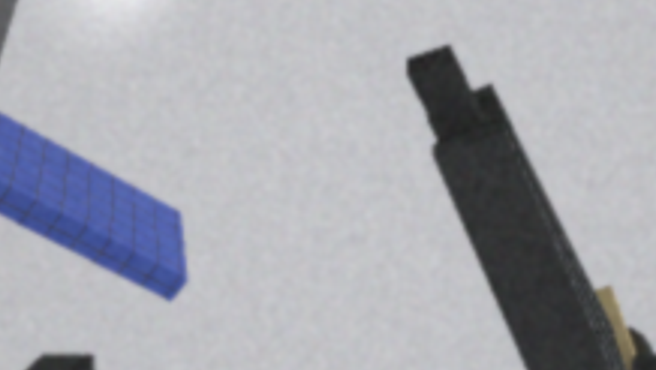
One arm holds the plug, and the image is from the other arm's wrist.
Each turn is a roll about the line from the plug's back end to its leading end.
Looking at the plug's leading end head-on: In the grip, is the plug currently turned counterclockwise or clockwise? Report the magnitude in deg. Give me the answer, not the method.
Clockwise, 7.5°
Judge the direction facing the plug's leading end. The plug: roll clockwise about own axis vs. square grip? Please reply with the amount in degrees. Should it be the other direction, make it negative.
7.5
